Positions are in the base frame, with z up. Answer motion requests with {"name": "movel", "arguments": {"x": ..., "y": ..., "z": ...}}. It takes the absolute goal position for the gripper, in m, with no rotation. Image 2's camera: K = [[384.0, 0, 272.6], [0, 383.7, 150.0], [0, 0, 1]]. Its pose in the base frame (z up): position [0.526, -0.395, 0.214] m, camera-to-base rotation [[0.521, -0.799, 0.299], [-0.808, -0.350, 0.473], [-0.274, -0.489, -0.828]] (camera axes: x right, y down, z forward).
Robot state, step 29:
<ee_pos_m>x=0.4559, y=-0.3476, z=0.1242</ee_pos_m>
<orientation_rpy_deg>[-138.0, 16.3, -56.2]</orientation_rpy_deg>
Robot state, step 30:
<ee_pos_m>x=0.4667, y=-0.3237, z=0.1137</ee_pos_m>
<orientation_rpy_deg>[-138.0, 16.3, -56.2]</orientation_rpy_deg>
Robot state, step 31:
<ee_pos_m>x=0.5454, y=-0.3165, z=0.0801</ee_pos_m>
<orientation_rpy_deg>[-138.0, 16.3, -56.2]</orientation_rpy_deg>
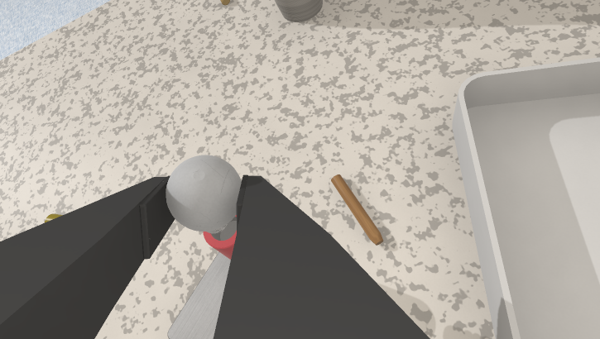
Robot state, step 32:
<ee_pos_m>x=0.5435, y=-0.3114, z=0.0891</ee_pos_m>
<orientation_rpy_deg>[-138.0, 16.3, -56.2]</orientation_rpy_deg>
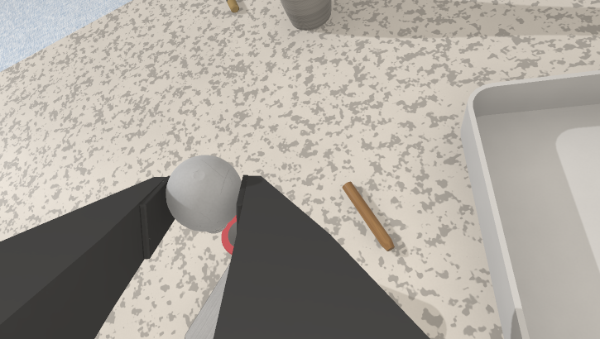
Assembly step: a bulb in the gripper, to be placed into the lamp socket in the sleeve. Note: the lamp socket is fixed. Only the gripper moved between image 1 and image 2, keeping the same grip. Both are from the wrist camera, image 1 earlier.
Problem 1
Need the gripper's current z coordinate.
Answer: 0.0891 m
